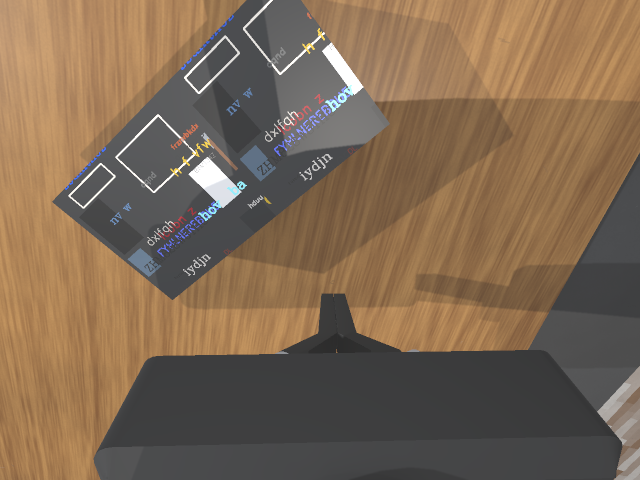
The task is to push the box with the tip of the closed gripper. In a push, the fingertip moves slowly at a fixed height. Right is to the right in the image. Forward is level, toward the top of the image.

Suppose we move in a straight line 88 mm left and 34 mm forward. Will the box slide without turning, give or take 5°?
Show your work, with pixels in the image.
The push goes from (332, 302) to (98, 230).
In the image, it goes mostly left.
The center of mass is at (227, 150). Projected to the push's height, it's at (220, 158).
The push's line passes below the center of mass.
Pushing left, below the center of mass, turns it clockwise.
Answer: No.
